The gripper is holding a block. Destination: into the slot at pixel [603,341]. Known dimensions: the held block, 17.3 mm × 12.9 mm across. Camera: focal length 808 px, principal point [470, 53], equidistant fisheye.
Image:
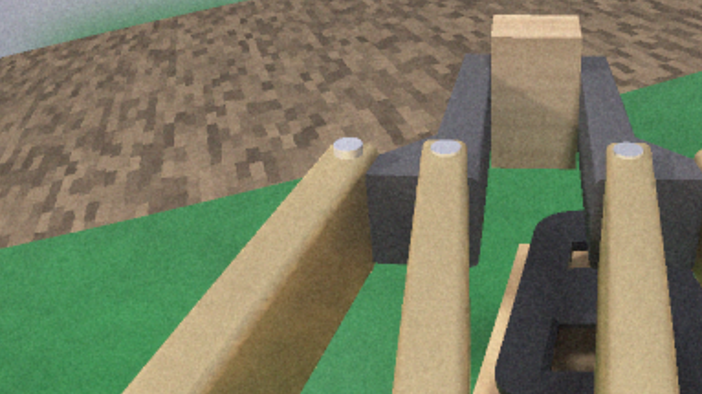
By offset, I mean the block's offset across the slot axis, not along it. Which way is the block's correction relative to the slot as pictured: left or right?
Right
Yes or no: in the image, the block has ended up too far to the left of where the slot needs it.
Yes
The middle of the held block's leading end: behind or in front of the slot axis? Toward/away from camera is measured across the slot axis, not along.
Behind
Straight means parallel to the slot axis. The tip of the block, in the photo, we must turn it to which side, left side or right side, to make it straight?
right
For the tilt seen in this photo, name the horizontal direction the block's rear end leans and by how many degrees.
Right, 7°
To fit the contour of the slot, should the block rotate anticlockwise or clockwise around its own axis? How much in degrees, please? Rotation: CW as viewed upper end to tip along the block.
8° clockwise
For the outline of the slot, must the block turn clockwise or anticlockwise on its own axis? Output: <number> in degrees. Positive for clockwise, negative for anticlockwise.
8
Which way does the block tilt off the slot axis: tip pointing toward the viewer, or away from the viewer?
Away
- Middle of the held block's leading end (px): [533, 153]
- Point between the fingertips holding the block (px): [534, 92]
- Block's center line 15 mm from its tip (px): [535, 89]
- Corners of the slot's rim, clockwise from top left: [558, 318], [654, 316], [652, 365], [548, 366]
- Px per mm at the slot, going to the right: 4.7
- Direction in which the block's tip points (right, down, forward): [0.01, 0.93, 0.37]
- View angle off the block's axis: 61°
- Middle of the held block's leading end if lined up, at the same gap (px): [591, 185]
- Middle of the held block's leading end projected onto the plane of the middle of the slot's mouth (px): [550, 300]
